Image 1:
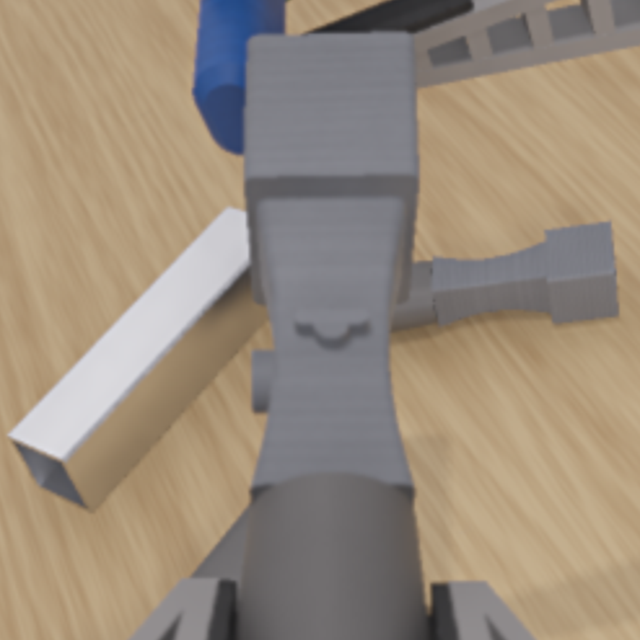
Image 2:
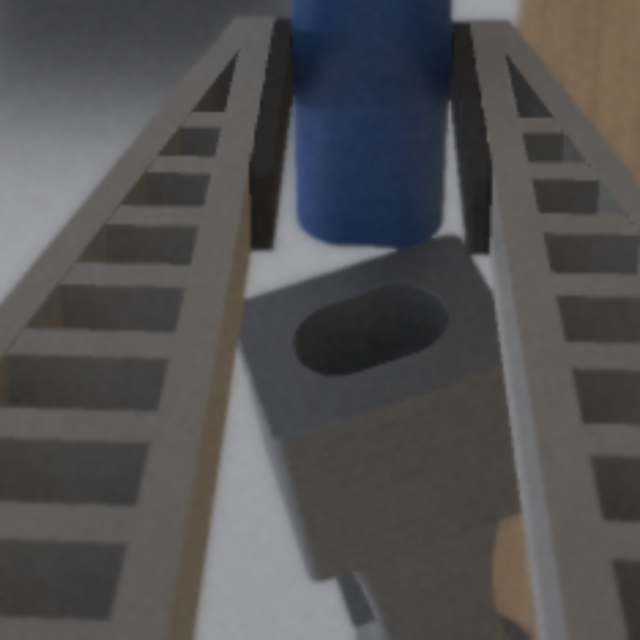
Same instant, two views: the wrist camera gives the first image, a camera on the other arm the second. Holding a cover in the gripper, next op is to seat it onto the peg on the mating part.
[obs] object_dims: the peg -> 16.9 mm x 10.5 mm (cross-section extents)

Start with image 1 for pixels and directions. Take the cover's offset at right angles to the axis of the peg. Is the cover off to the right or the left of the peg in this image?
The right

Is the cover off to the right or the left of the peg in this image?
The right

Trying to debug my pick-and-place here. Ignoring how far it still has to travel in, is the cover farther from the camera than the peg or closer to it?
Closer

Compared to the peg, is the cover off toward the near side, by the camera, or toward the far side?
Toward the near side, 5 mm.

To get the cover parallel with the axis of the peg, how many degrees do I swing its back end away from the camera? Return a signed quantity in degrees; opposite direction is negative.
-9

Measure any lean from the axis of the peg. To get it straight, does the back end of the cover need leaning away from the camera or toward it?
Toward the camera

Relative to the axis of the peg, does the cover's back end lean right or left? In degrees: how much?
right, 1°

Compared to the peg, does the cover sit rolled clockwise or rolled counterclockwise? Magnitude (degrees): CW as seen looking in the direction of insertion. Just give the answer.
clockwise, 18°

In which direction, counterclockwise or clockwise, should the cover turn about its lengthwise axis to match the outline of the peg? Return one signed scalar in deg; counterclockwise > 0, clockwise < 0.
+18

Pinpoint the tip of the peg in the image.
(237, 120)

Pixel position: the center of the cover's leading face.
(330, 107)

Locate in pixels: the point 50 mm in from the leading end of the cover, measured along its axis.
(331, 426)

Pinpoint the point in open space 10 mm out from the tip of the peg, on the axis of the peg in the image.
(234, 169)

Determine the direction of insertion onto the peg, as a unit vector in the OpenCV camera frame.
[0.03, -0.83, 0.56]

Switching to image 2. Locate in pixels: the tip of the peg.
(369, 229)

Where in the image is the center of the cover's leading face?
(370, 328)

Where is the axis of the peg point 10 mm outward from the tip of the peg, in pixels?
(369, 296)

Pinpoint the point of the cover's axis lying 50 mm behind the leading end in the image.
(430, 616)

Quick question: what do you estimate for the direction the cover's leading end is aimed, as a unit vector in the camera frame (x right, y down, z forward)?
[-0.18, -0.84, -0.52]

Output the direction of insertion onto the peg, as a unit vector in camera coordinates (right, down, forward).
[-0.02, -0.87, -0.50]

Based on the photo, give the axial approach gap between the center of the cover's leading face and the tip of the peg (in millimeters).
2 mm

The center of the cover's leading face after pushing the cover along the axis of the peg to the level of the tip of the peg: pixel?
(370, 311)

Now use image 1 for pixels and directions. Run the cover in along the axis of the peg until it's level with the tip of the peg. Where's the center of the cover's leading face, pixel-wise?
(330, 95)
